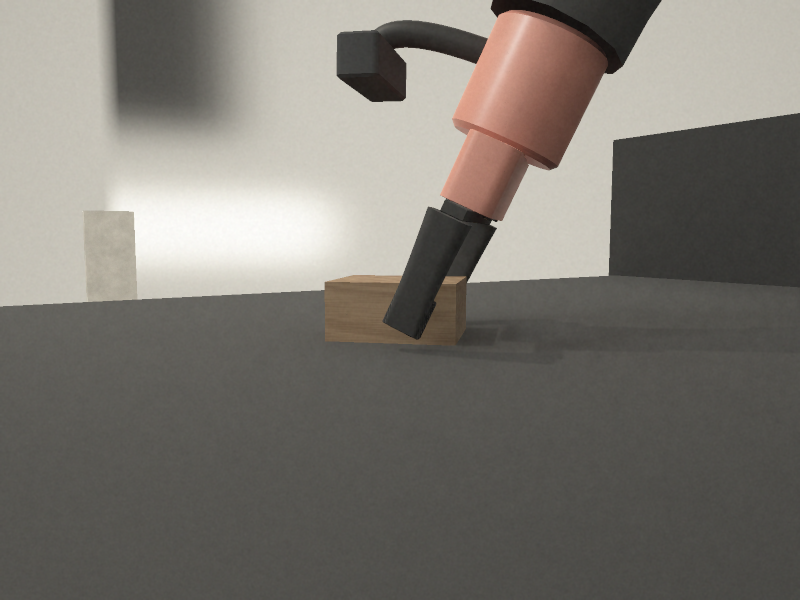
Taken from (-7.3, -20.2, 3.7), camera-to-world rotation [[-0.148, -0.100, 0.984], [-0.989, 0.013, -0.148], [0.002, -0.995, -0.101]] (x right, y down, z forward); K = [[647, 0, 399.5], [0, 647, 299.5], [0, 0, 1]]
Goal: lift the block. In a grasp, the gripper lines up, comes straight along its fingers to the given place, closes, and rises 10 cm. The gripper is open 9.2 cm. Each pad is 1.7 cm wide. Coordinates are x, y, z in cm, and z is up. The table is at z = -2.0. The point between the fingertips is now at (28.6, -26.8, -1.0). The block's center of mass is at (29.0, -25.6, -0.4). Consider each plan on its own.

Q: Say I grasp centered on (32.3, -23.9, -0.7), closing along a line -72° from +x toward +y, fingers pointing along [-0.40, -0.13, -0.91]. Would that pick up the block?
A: No.

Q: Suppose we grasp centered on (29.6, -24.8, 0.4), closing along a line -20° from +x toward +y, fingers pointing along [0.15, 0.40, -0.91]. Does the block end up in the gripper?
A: Yes.

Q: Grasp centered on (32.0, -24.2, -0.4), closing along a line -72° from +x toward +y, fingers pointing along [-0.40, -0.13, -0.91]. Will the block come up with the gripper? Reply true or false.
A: false

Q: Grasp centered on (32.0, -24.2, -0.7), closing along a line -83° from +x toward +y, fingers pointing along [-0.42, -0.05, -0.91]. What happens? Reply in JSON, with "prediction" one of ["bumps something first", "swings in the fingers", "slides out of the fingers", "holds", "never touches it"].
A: {"prediction": "slides out of the fingers"}

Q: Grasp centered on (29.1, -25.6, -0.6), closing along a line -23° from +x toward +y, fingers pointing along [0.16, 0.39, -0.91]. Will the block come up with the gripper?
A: Yes

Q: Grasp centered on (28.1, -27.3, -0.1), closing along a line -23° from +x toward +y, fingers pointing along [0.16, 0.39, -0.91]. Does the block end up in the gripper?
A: Yes

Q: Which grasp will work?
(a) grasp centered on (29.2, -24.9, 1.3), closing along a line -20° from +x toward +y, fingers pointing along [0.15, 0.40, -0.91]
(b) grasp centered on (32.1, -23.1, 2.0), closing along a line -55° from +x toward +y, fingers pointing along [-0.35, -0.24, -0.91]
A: (a)

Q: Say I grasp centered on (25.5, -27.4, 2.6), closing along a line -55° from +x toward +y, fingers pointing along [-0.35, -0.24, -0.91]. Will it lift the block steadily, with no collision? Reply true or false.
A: false

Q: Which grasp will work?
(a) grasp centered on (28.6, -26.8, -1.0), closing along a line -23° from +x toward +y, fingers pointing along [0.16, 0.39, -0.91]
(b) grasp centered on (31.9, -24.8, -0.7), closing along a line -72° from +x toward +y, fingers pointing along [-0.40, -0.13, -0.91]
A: (a)

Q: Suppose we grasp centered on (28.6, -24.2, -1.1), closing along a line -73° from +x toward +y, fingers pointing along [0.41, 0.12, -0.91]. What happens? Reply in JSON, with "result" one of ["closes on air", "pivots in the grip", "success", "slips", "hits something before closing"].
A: {"result": "hits something before closing"}
